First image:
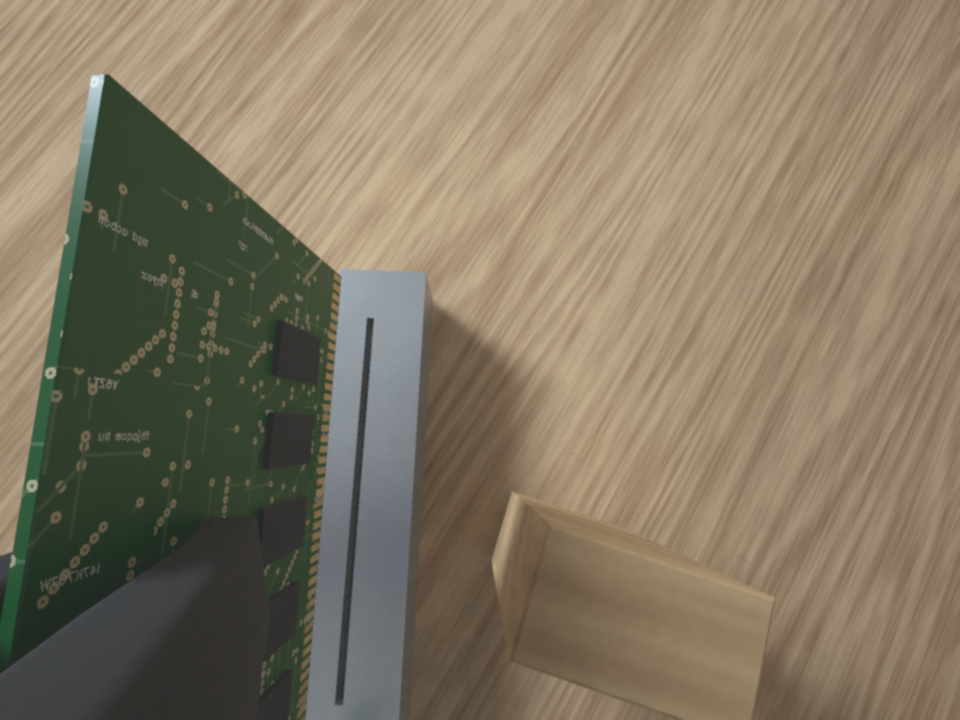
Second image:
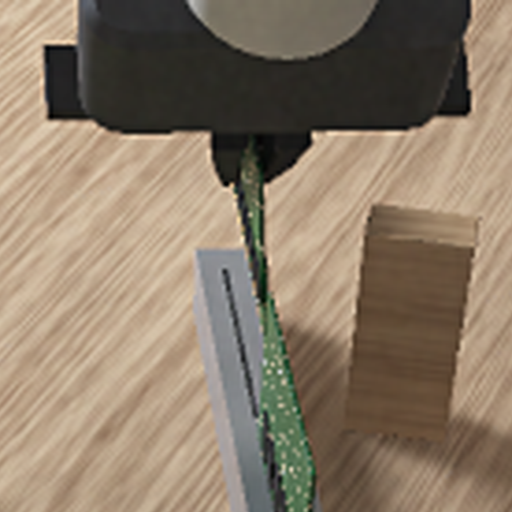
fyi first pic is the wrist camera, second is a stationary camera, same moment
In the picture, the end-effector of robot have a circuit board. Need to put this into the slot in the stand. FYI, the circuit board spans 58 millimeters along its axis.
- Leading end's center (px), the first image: [318, 519]
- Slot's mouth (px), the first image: [355, 497]
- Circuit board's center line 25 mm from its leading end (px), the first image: [246, 550]
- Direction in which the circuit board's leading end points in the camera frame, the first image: [0.08, 0.15, 0.99]
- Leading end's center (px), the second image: [248, 253]
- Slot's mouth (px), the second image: [240, 339]
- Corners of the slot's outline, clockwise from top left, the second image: [222, 271], [228, 271], [259, 414], [253, 415]
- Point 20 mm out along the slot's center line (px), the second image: [243, 289]
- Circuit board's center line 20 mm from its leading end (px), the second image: [246, 201]
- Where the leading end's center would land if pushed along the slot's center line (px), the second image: [243, 342]
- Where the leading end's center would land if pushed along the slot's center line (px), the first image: [359, 503]
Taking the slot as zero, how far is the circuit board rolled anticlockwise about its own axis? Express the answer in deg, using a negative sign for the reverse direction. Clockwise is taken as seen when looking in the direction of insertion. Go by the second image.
0
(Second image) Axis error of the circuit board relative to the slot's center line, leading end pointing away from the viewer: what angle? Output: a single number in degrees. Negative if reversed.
4
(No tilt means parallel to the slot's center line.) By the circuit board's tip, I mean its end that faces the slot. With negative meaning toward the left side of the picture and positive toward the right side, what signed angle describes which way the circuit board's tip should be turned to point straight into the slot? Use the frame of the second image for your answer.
-5°
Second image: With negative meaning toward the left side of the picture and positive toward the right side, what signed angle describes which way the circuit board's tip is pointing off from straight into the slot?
+5°
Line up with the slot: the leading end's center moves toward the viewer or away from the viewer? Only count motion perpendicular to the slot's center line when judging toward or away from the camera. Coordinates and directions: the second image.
Away
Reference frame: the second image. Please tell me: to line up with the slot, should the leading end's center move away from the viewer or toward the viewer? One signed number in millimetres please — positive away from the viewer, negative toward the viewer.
1.4
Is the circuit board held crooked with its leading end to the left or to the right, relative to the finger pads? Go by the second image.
Right
